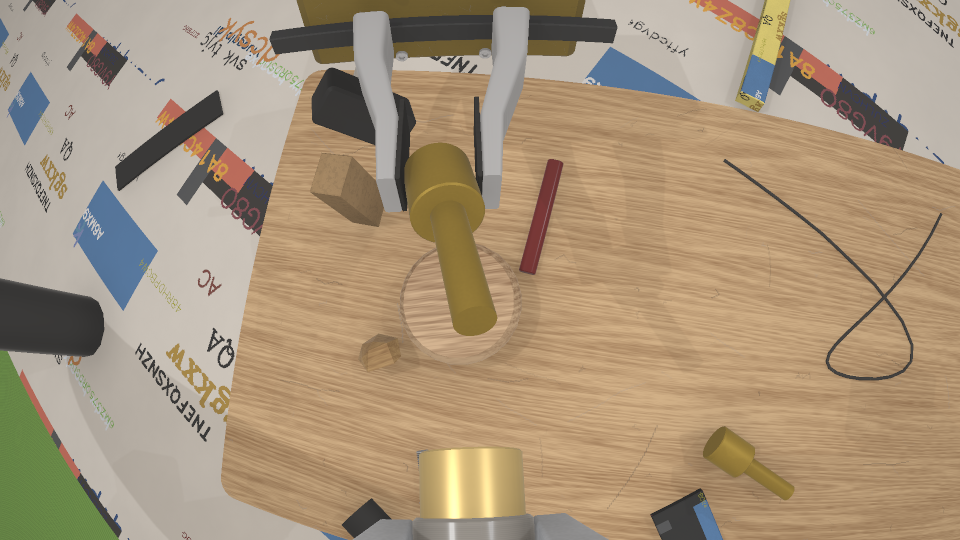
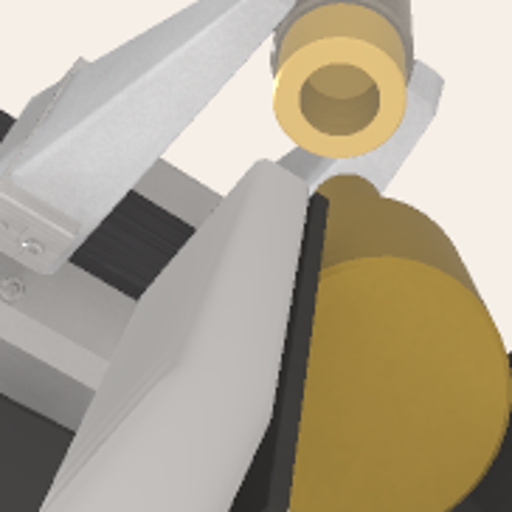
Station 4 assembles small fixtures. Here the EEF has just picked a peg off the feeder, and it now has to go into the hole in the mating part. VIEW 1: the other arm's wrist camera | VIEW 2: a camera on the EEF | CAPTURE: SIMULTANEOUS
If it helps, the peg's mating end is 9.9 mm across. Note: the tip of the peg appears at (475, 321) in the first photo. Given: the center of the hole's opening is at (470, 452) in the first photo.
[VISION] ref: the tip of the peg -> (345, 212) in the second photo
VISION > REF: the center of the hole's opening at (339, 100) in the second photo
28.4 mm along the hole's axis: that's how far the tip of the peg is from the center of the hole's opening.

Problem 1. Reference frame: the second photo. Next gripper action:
Swing the peg's tail end 3° to the left and 21° further from the camera, pivoting on its leading end. Shift the peg 1.8 mm to the left. Then slide it straight in.
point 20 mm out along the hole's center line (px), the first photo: (467, 358)
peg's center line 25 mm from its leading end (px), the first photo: (456, 247)
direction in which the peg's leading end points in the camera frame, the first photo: [0.20, 0.68, -0.70]
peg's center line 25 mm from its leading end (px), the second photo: (355, 265)
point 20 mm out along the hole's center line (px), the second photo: (334, 170)
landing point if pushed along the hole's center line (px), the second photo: (351, 105)
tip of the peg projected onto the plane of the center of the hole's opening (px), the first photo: (480, 452)
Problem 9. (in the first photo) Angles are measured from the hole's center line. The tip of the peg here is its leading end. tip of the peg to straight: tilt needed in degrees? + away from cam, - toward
+19°
